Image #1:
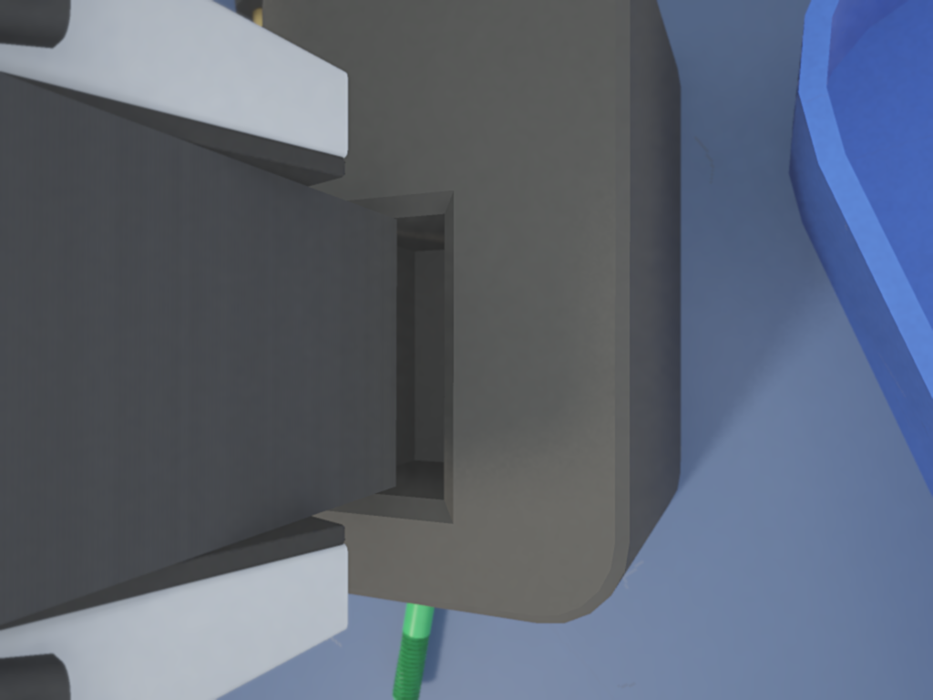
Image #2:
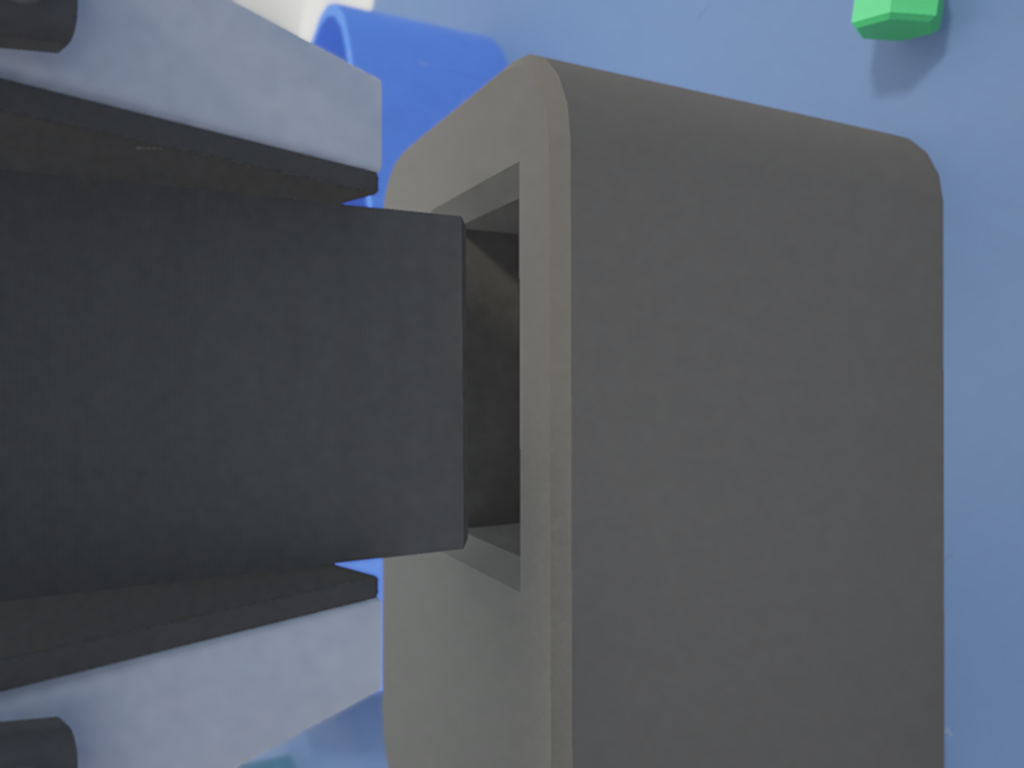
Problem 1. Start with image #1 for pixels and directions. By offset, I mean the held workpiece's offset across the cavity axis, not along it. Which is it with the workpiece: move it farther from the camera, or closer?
Move it closer to the camera, 0.9 mm.
